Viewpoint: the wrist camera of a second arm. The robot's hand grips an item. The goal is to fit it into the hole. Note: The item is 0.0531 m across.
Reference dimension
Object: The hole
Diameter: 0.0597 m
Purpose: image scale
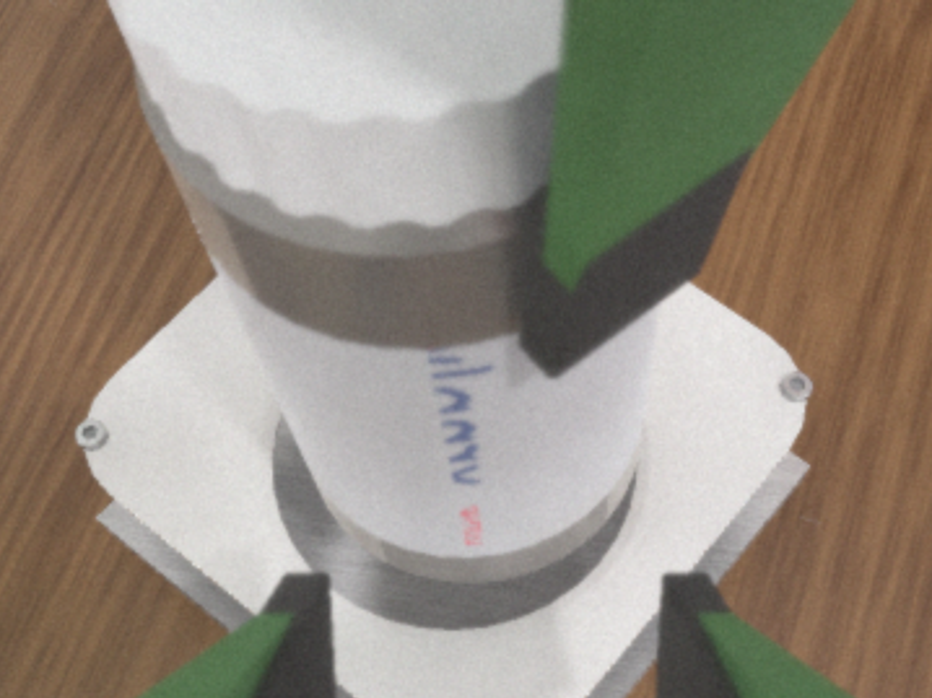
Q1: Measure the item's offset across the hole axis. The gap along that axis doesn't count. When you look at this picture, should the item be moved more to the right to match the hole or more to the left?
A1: left
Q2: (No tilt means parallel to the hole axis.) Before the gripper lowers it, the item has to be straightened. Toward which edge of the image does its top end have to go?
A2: Right
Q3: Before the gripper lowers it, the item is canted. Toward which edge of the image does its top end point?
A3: Left
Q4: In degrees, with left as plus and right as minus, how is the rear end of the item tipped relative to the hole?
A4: +2°
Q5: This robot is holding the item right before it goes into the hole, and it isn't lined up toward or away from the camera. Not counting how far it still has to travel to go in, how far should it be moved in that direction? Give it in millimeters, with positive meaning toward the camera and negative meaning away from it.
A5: +2.2 mm
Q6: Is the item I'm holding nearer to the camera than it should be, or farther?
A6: It's farther than it should be.
